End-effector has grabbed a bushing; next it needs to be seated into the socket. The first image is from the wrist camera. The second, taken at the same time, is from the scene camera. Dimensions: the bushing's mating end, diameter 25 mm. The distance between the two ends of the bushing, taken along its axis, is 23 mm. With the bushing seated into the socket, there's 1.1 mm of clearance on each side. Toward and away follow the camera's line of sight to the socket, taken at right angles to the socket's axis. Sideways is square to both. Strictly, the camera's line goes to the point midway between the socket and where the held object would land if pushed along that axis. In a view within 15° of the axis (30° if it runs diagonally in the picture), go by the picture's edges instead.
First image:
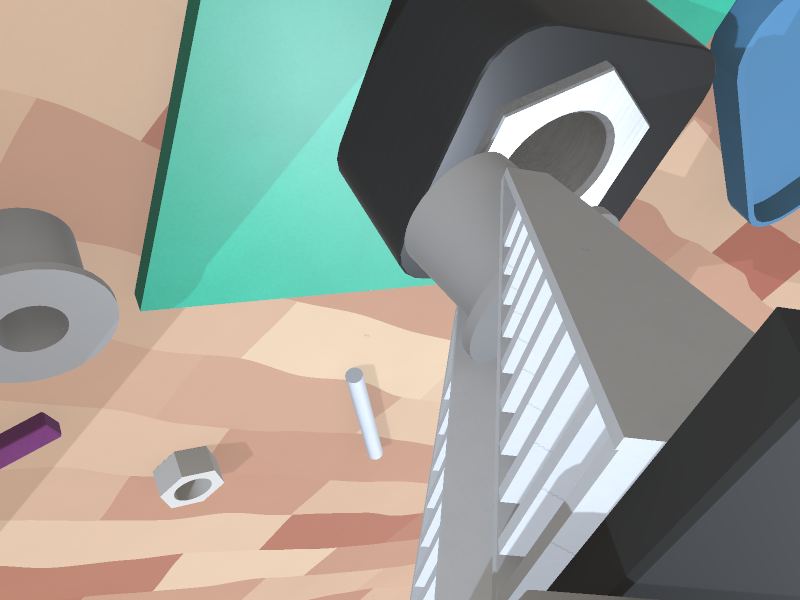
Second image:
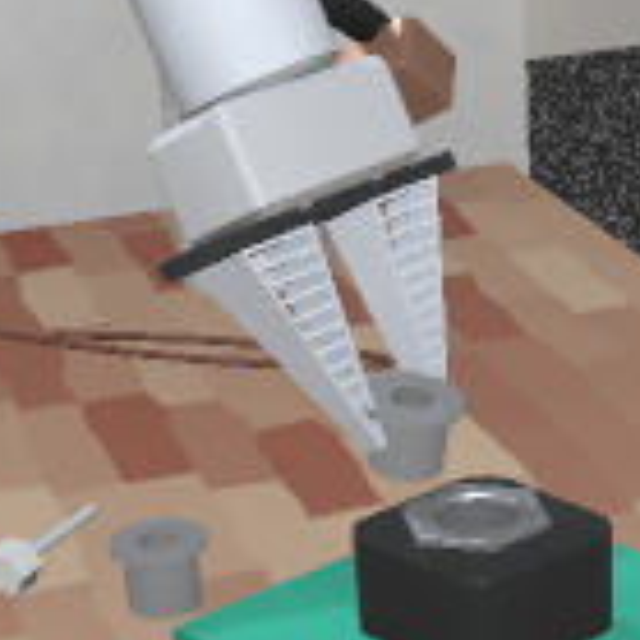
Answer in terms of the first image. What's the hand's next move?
Tilt the bushing's rear end 8° left and 9° towards the camera, pivoting on its leading end. Shift the bushing 19 mm right and 24 mm away from the camera. Then slide it straight in.
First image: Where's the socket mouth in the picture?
[554, 170]
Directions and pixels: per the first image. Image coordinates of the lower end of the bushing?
[458, 208]
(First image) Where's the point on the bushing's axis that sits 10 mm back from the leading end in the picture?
[494, 242]
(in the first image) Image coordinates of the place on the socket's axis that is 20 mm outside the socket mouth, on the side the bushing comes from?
[611, 233]
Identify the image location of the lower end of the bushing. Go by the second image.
[405, 461]
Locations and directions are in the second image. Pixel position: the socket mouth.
[475, 512]
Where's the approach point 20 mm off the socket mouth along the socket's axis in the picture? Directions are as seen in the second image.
[472, 452]
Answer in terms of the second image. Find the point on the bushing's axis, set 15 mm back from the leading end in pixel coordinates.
[409, 420]
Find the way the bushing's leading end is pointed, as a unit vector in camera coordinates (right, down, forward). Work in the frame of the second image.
[-0.10, 0.79, 0.60]
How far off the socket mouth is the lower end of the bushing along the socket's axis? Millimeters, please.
9 mm
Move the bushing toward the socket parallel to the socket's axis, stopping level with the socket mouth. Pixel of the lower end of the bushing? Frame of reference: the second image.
[406, 488]
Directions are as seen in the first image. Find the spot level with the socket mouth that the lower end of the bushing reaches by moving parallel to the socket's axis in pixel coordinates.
[435, 177]
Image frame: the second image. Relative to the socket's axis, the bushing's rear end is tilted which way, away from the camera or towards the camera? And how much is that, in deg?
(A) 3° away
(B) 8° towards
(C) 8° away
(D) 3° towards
B
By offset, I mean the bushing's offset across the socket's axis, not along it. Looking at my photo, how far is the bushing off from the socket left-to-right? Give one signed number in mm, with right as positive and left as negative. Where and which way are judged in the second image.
-21 mm
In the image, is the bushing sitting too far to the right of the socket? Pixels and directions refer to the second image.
No
